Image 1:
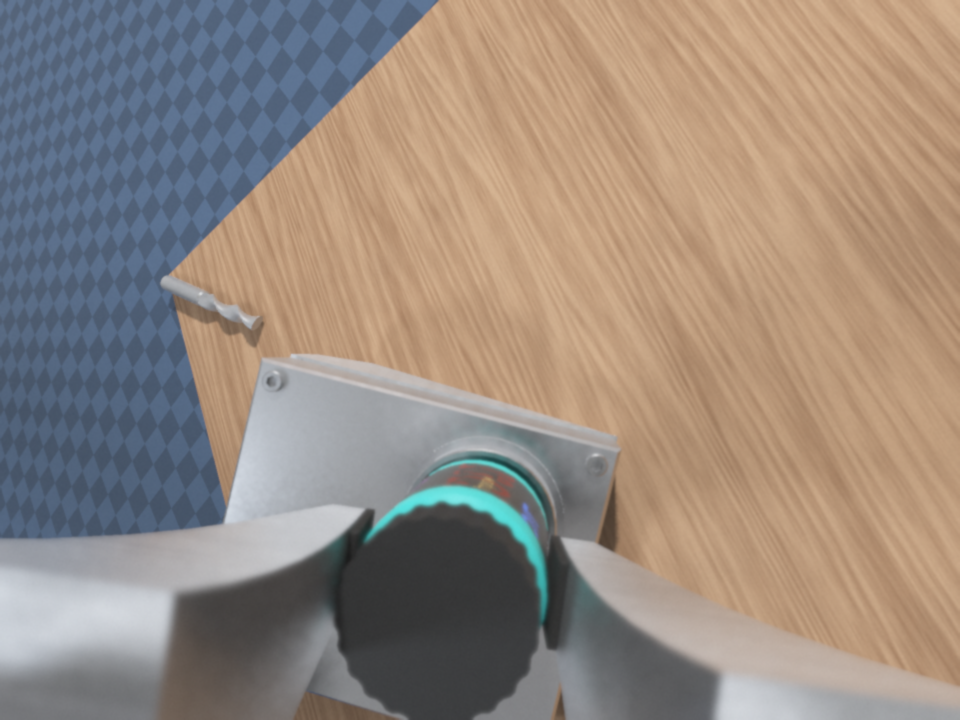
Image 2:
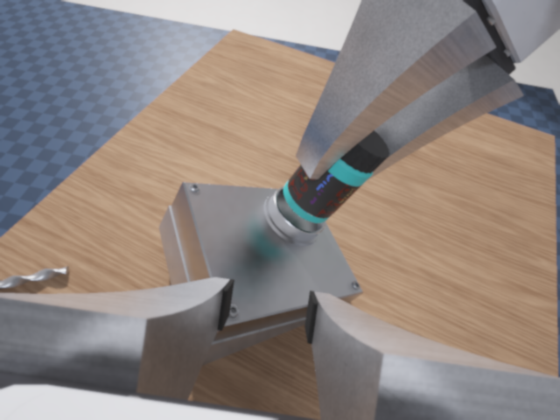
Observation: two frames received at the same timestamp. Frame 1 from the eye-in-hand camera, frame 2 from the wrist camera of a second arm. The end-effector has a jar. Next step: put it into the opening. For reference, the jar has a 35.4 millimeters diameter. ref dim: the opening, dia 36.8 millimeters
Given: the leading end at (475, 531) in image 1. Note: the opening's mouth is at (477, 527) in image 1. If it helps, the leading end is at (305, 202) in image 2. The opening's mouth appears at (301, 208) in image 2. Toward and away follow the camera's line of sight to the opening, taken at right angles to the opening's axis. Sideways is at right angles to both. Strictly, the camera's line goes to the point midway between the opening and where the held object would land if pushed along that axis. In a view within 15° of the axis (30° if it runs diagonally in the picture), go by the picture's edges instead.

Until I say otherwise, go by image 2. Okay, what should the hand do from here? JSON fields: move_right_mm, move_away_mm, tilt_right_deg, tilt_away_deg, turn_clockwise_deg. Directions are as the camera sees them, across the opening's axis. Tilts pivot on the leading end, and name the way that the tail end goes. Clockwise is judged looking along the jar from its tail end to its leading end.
{"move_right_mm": 0.5, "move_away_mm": -0.3, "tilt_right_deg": 0, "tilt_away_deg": 0, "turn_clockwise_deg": 0}
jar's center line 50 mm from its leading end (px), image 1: (443, 602)
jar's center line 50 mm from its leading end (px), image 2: (355, 146)
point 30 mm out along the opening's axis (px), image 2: (328, 178)
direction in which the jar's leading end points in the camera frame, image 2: [-0.50, 0.61, 0.62]
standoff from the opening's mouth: 5.6 mm
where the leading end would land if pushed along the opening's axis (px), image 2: (300, 207)
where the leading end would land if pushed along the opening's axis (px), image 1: (477, 525)
